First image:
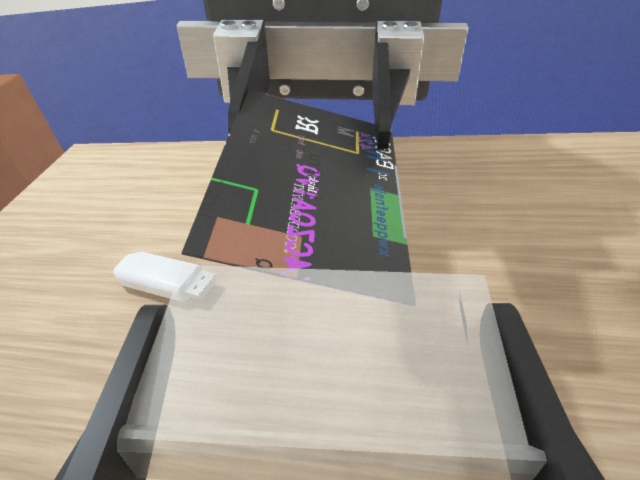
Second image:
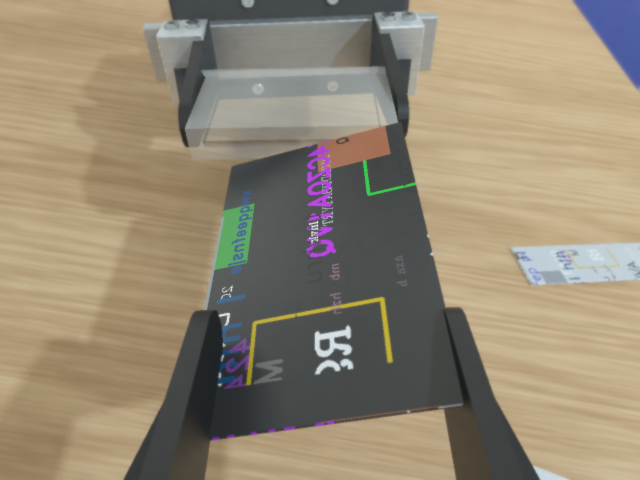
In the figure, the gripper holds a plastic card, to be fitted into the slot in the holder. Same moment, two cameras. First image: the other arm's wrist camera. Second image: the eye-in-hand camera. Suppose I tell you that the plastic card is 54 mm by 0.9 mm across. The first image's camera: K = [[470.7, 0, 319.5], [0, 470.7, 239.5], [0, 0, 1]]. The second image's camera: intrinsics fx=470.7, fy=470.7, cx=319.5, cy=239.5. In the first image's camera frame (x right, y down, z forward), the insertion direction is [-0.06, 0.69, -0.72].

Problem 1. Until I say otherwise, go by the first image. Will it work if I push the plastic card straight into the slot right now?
No. Tilt the plastic card's tail end 3° to the near side, pivoting on its tip. Turn it 16° clockwise, as seen from its tail end. Shift the plastic card 6.5 mm right and 0.6 mm to the near side. Then guide it straight in.
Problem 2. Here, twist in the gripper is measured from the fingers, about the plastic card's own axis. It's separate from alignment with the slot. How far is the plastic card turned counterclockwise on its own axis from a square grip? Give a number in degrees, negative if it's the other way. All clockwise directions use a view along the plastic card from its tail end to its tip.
16
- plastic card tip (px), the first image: (302, 280)
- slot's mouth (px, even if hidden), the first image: (331, 286)
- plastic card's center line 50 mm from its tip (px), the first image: (314, 162)
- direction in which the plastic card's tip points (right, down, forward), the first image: [-0.05, 0.65, -0.76]
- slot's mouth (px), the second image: (292, 142)
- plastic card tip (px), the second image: (313, 145)
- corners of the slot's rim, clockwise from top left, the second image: (202, 141), (382, 137), (382, 144), (203, 147)
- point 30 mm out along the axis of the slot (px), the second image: (287, 204)
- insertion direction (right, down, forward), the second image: [0.00, -0.69, 0.73]
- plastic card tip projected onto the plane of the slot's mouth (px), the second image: (313, 142)
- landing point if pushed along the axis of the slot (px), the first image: (301, 286)
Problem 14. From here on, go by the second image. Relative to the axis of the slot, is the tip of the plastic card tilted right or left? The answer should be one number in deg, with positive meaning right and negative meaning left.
-1
